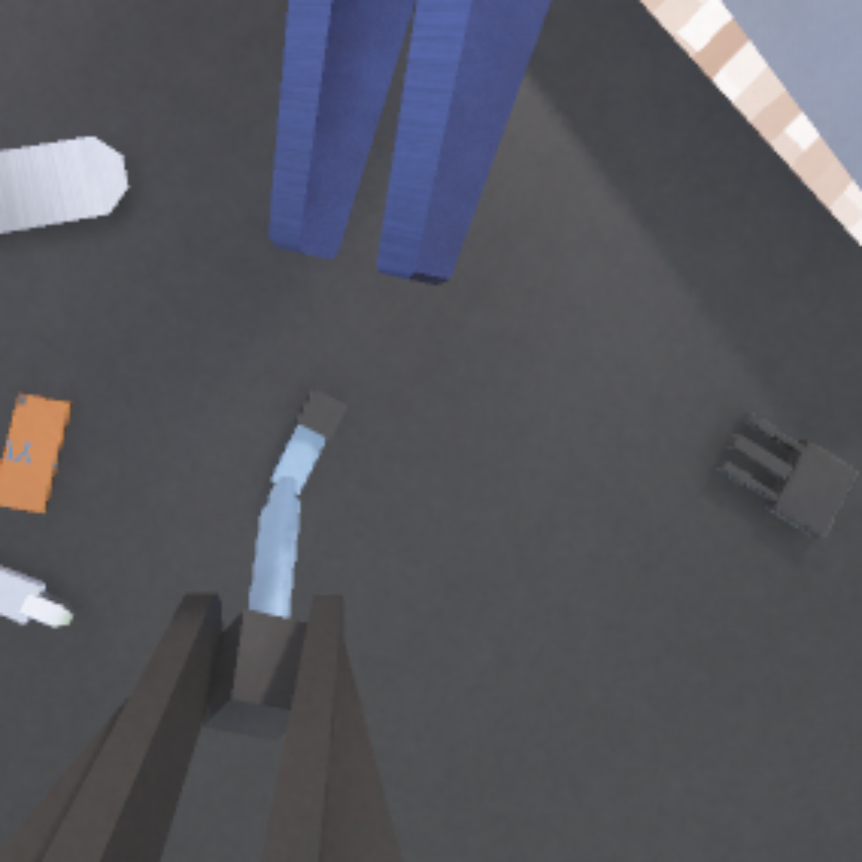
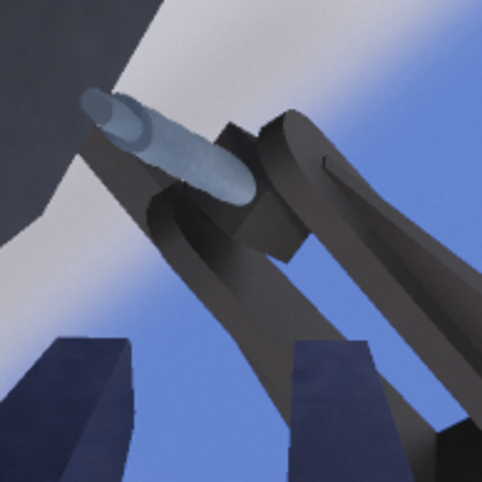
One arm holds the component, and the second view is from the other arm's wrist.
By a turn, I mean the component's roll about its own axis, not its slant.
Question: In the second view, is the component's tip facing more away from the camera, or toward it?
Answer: Toward

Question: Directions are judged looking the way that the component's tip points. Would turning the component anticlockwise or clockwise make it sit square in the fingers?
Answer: Anticlockwise

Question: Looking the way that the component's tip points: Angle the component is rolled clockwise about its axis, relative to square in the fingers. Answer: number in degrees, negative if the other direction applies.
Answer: 27

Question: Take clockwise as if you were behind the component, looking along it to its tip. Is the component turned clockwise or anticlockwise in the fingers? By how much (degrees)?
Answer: Clockwise, 27 deg
